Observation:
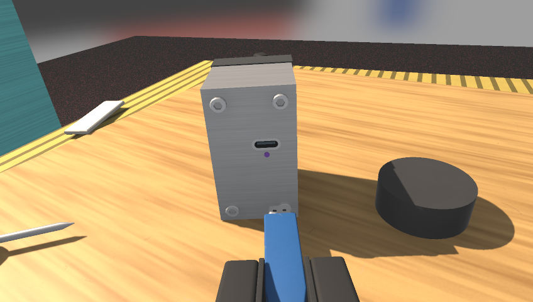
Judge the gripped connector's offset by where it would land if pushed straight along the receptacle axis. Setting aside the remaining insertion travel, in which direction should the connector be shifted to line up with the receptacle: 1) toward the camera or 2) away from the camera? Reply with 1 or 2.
1

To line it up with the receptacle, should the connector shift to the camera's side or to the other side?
the camera's side

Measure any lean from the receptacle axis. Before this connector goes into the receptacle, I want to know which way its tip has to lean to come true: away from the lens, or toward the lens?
Toward the lens

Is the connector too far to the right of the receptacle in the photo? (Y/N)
Y

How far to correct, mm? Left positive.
4.4 mm

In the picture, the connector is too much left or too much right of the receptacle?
Too much right
